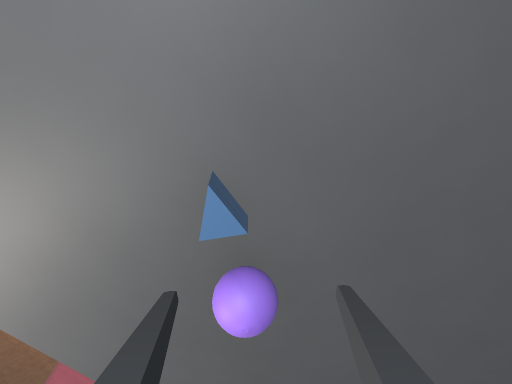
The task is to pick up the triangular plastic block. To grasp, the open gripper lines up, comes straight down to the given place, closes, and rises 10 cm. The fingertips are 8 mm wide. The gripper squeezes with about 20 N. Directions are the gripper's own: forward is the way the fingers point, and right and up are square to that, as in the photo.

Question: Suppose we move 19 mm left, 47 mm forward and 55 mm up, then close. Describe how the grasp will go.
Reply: The fingers miss it, and close on air.

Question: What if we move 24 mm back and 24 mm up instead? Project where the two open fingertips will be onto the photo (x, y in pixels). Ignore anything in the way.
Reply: (151, 302) and (362, 294)

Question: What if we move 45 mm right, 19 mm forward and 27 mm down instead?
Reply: (265, 298) and (395, 293)

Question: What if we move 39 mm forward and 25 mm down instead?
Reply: (197, 273) and (314, 269)
